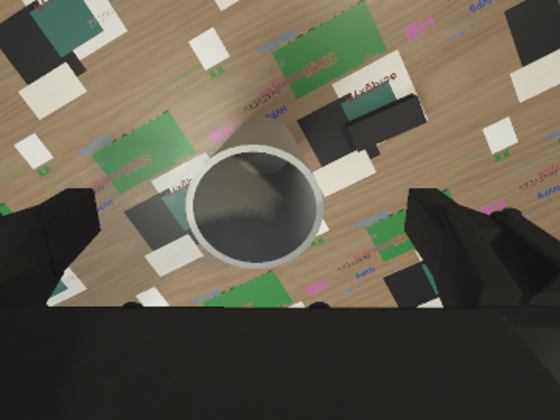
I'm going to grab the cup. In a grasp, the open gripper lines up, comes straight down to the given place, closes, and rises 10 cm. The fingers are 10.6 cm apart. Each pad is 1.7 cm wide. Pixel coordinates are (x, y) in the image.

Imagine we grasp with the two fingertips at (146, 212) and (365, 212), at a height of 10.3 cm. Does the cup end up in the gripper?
No
